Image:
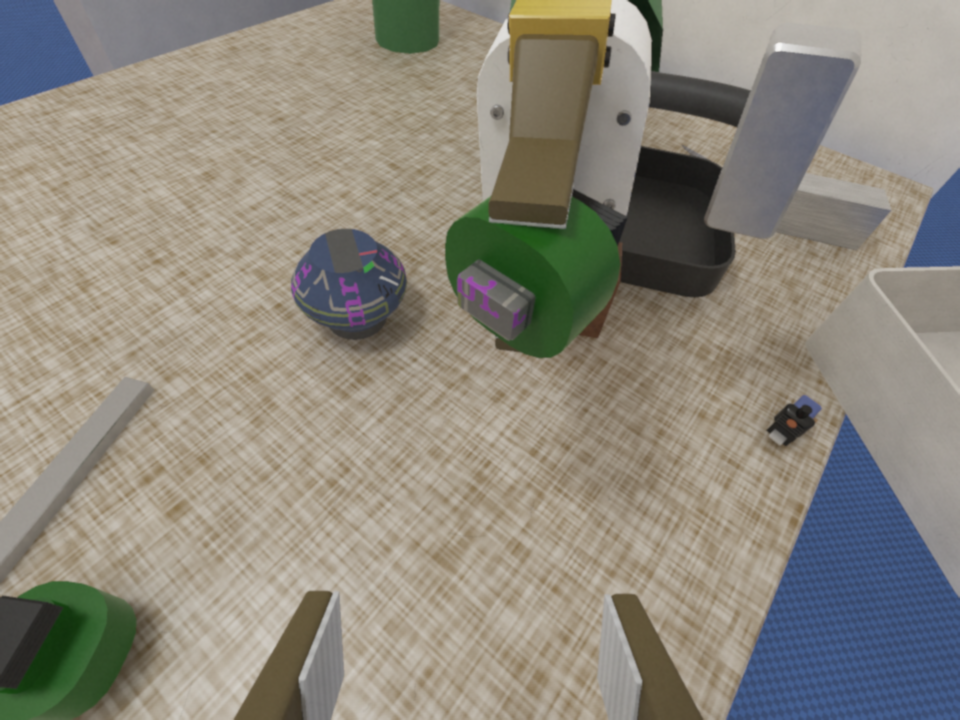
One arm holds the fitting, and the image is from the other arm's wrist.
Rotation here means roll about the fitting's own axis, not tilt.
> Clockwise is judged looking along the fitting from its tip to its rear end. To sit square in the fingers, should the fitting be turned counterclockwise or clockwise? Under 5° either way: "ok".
Counterclockwise

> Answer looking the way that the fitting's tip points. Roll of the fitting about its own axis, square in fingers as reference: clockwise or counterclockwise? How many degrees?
Counterclockwise, 7°

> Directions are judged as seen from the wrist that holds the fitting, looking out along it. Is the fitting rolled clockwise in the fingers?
No

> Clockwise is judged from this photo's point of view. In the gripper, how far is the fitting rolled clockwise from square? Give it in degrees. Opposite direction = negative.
+7
